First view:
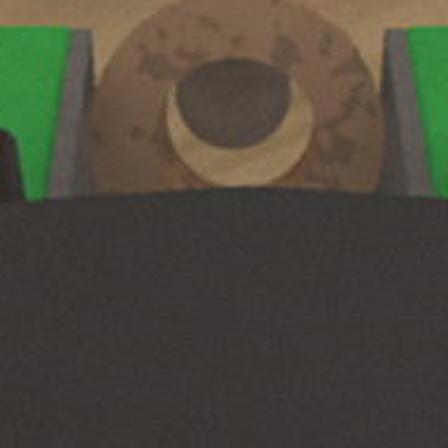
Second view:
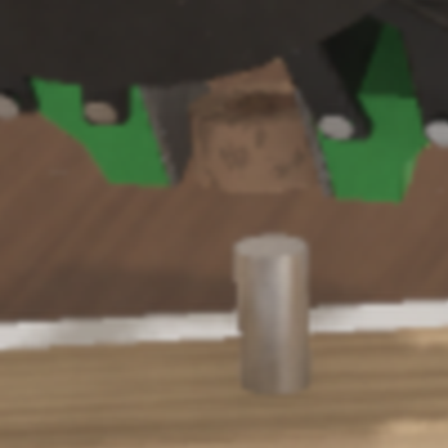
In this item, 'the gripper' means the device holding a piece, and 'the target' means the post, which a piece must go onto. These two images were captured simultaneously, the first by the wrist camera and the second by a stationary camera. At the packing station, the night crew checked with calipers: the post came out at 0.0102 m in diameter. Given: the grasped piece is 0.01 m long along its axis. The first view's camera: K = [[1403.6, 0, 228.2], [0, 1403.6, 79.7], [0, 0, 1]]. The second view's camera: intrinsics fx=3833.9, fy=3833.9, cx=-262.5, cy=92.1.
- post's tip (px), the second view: (270, 246)
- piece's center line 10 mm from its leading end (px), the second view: (264, 104)
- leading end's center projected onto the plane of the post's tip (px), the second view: (273, 247)
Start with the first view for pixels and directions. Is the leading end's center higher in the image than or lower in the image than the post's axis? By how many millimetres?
0 mm
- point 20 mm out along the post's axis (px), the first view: (233, 128)
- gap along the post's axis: 12 mm
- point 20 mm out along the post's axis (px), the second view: (264, 113)
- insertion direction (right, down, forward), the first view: [0.00, -0.12, 0.99]
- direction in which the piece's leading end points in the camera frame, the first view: [0.04, -0.13, 0.99]
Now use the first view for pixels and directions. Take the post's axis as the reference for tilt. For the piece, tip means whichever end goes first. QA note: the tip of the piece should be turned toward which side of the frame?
Left
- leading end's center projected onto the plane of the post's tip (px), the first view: (239, 95)
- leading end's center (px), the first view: (240, 115)
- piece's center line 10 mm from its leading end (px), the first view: (236, 136)
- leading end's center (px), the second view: (269, 171)
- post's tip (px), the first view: (232, 92)
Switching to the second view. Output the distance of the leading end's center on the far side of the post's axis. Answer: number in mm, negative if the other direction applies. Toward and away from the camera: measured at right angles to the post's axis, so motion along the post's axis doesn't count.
0
